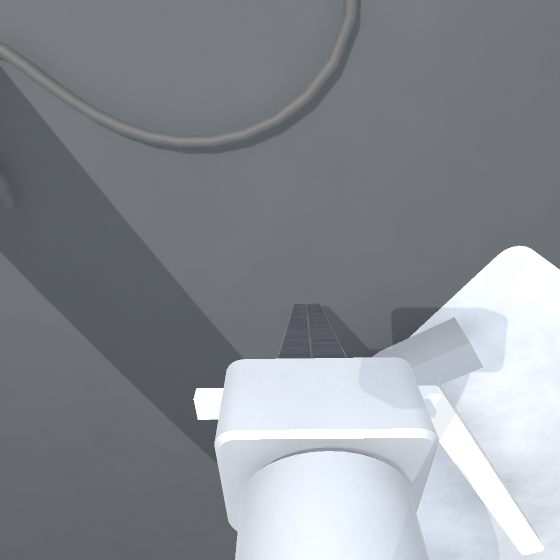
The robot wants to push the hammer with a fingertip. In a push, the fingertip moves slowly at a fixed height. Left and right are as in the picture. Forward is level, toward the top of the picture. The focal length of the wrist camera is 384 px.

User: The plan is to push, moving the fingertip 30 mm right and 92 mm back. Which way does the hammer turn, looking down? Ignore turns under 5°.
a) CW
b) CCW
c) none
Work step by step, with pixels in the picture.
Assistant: The push goes from [306, 307] to [349, 427].
In the picture, it goes mostly down.
The center of mass is at [426, 388]. Projected to the push's height, it's at [428, 392].
The push's line passes left of the center of mass.
Pushing down, left of the center of mass, turns it counterclockwise.
Answer: b

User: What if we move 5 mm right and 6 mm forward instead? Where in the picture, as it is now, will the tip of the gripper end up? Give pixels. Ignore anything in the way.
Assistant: [316, 297]

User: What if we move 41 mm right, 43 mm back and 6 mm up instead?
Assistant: [381, 378]

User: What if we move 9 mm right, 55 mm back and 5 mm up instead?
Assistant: [319, 391]

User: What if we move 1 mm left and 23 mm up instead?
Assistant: [306, 338]

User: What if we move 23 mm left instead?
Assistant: [261, 307]

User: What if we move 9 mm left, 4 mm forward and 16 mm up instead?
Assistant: [288, 320]

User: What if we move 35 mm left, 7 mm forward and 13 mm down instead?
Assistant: [237, 280]
